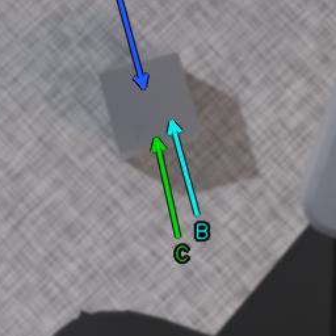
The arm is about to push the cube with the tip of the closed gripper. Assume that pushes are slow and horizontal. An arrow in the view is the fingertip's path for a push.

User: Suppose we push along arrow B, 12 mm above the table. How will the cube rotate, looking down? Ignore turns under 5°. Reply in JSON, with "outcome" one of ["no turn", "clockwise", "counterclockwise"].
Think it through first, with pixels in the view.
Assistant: The push goes from (197, 214) to (171, 122).
In the view, it goes mostly up.
The center of mass is at (149, 108).
The push's line passes right of the center of mass.
Pushing up, right of the center of mass, turns it counterclockwise.
Answer: {"outcome": "counterclockwise"}
